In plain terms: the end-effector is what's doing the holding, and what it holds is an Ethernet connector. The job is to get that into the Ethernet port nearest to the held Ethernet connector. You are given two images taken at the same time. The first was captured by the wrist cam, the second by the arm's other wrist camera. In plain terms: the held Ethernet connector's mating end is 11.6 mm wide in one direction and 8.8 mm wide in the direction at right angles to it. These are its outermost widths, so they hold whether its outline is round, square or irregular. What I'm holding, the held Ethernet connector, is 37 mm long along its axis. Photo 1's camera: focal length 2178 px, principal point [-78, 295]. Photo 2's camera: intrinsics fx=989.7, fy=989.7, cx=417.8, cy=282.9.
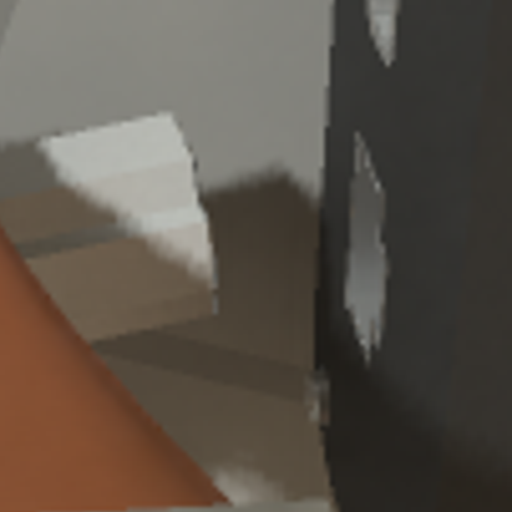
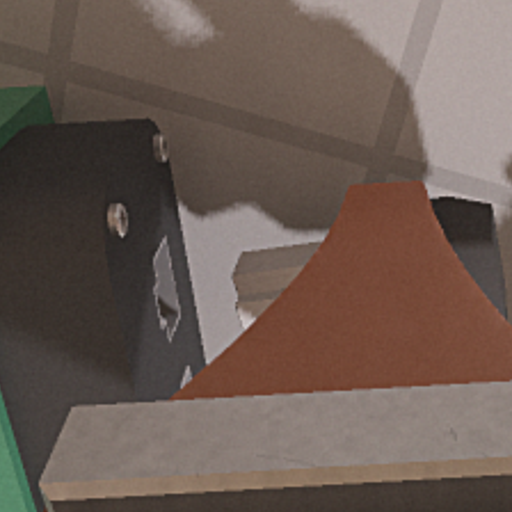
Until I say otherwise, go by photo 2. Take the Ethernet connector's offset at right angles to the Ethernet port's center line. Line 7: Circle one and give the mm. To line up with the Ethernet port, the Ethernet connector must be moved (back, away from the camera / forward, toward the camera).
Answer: Forward, toward the camera, 2.3 mm
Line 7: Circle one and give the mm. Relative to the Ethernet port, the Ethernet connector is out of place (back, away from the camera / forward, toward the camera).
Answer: Back, away from the camera, 2.3 mm
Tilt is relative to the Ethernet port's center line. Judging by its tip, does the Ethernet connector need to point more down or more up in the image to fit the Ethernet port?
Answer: up
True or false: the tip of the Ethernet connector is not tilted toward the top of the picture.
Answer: True
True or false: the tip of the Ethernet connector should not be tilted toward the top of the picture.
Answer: False
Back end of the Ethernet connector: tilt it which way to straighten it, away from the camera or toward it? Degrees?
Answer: Away from the camera, 8°
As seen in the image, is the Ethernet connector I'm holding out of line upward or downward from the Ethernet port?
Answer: downward
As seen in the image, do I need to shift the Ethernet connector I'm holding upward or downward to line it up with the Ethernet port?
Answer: upward
